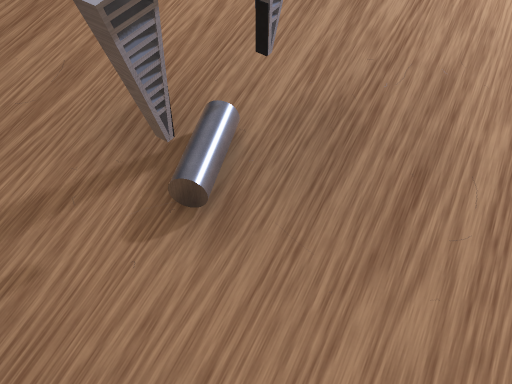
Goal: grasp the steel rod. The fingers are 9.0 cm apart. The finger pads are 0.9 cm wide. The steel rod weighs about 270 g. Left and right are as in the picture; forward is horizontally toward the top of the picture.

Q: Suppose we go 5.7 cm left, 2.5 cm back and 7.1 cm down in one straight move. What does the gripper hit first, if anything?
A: The steel rod
